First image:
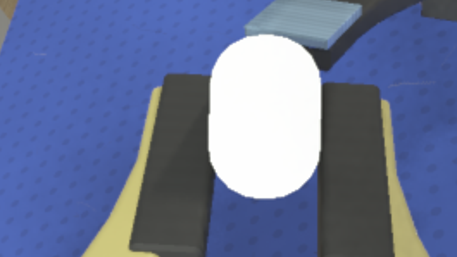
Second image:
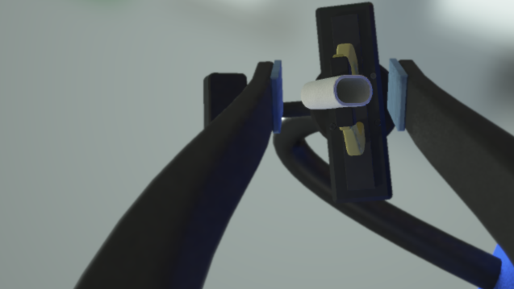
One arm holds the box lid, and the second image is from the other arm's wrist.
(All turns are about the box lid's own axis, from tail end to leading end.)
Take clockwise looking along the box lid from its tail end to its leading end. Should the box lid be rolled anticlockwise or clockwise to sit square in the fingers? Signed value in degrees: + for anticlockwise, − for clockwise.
-2
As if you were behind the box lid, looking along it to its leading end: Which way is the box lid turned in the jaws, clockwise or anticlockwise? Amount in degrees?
anticlockwise, 2 deg
